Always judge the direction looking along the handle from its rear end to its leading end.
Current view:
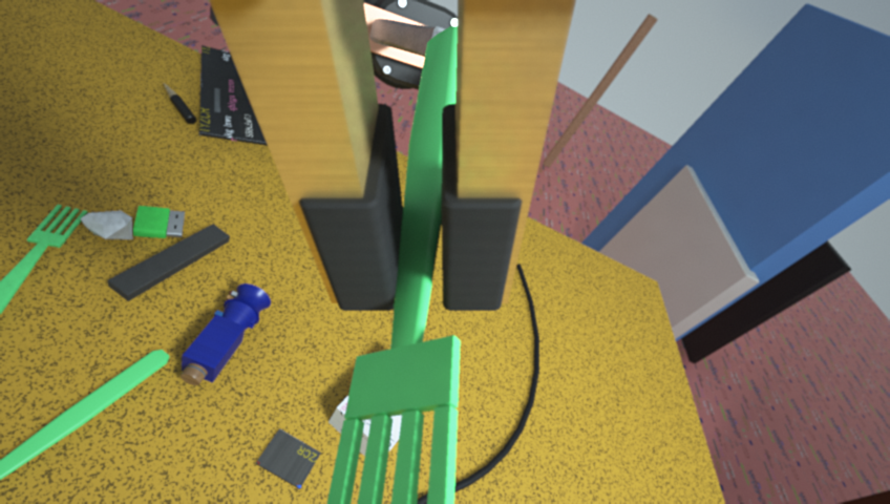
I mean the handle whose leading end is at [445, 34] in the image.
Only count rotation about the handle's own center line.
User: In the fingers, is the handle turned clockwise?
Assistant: No
